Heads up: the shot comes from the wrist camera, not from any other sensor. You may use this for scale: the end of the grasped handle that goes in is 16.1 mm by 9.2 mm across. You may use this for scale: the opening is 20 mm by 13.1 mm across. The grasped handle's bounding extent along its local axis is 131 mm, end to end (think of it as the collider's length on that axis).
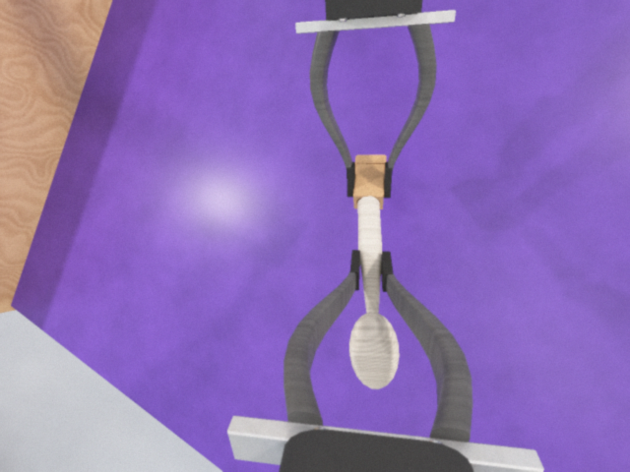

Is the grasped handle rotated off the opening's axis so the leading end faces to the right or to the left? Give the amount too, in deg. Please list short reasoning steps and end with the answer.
Leading end at (368, 198)
50 mm back along its center line: (370, 255)
If it were straight, that would be at (364, 255)
The difference has a component of 5.9 px to the right
At about 1.48 px/mm, that's 5.9 / 1.48 = 4.0 mm
Its back end leans asin(4.0 / 50) = 5° that way, so its leading end points to the left
So: left, 5°
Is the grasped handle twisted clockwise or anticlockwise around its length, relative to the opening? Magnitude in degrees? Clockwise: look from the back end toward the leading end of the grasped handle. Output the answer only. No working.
clockwise, 2°
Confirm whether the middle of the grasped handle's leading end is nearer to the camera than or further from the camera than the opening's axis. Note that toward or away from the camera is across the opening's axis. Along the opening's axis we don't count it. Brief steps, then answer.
Leading end at (368, 198), opening at (368, 202)
Gap along the axis ≈ 6.9 mm
Pushed straight in, it lands at (368, 191)
Its miss has a component of 11.1 px nearer to the camera
Scale that way ≈ 0.8 px/mm
Offset = 11.1 / 0.8 = 13.9 mm
So: nearer
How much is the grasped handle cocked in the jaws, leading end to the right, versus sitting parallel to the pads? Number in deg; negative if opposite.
-3
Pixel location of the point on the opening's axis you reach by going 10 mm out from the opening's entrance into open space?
(367, 212)
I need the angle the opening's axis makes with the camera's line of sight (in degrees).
52°
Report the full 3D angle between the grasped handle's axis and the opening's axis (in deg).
5°
